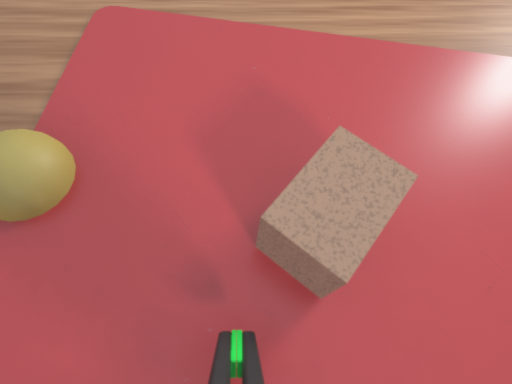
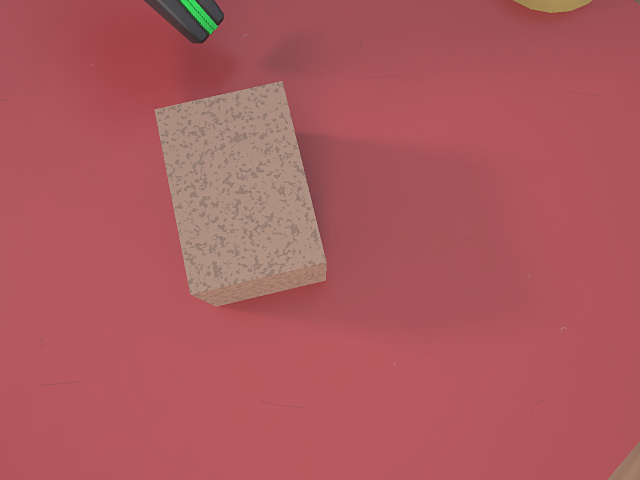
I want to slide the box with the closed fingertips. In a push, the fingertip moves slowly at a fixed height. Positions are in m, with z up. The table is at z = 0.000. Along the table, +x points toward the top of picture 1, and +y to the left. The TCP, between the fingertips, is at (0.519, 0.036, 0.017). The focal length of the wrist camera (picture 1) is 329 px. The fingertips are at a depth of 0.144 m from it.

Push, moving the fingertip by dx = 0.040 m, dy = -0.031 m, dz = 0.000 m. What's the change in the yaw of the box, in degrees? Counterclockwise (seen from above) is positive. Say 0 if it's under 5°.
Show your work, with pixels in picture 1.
The push goes from (236, 337) to (301, 248).
In picture 1, it goes mostly up.
The center of mass is at (330, 214). Projected to the push's height, it's at (327, 217).
The push's line passes through the center of mass.
Pushing up, through the center of mass, slides it with almost no turn.
Answer: 0

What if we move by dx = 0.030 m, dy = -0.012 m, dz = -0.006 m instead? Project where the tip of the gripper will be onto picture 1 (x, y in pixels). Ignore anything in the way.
(262, 270)
